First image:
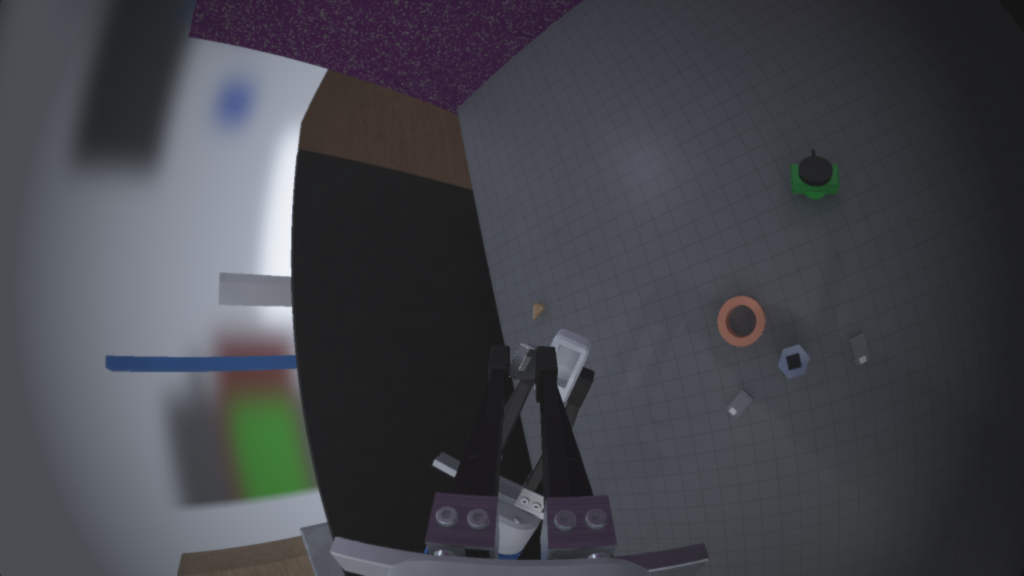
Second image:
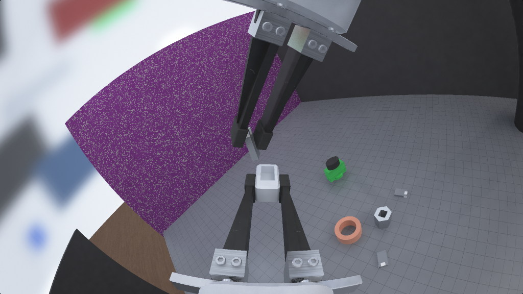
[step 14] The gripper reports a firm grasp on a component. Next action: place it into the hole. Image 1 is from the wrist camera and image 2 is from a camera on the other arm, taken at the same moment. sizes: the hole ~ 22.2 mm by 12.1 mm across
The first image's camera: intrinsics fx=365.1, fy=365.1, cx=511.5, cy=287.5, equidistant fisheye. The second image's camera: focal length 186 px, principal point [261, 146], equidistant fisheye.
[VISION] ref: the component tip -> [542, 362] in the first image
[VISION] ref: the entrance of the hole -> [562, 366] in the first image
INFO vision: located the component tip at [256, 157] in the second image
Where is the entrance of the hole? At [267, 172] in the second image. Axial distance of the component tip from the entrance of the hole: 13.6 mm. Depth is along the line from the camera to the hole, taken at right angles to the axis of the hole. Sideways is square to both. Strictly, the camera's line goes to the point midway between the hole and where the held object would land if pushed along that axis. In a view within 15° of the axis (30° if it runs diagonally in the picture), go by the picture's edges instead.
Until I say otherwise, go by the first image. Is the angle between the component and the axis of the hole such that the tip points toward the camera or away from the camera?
Away
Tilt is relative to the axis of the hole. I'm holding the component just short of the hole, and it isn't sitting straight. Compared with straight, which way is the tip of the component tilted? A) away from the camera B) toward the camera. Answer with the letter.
A
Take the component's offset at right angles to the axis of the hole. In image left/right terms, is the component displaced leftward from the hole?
Yes
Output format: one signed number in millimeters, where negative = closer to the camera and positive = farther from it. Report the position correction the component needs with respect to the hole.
2.0
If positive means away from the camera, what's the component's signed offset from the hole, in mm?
-2.0 mm
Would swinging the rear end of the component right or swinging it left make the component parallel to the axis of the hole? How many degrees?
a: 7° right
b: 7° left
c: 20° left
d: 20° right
d
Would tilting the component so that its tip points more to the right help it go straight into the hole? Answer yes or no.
no
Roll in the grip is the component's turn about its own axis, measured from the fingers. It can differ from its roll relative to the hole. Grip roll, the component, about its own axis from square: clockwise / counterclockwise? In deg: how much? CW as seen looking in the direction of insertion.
Clockwise, 28°
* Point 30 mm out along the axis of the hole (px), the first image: [552, 387]
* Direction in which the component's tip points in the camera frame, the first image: [0.50, 0.19, 0.85]
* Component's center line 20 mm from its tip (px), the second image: [248, 135]
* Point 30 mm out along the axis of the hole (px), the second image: [268, 141]
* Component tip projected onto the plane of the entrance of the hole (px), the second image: [256, 170]
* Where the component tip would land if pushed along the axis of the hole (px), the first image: [548, 354]
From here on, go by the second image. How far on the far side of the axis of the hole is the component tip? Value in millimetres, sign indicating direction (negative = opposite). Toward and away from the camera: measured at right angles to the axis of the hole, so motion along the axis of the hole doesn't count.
3.2
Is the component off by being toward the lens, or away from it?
Away from the lens, 3.2 mm.
